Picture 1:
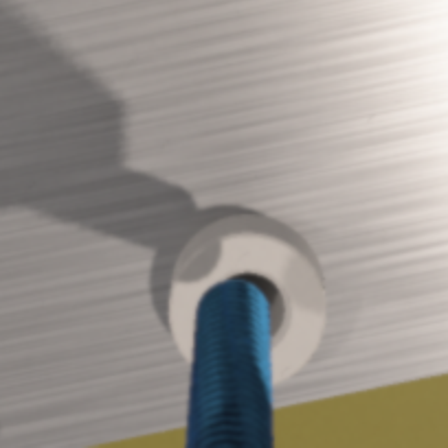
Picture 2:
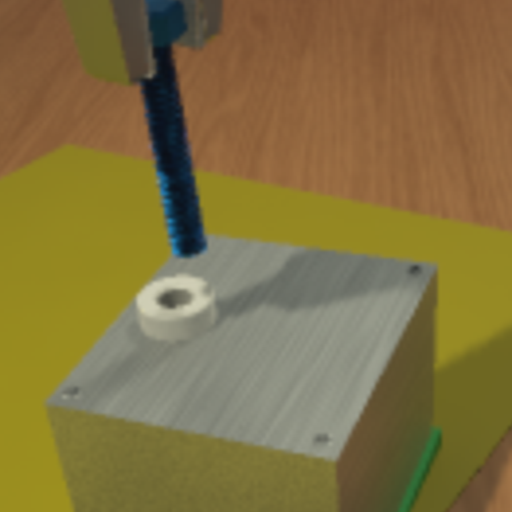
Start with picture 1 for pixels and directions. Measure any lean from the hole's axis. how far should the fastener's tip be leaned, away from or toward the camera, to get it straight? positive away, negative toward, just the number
+3°
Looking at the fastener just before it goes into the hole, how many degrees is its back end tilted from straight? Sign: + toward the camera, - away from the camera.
-3°
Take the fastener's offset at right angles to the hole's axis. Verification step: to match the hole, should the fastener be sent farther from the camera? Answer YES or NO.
YES
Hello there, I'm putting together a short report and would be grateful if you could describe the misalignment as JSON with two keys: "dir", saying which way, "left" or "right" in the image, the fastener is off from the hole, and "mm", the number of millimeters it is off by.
{"dir": "left", "mm": 2.0}
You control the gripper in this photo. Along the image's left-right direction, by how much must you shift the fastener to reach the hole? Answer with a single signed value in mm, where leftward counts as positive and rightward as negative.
-2.0 mm
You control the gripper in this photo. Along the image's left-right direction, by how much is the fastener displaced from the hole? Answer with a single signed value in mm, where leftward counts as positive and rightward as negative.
+2.0 mm
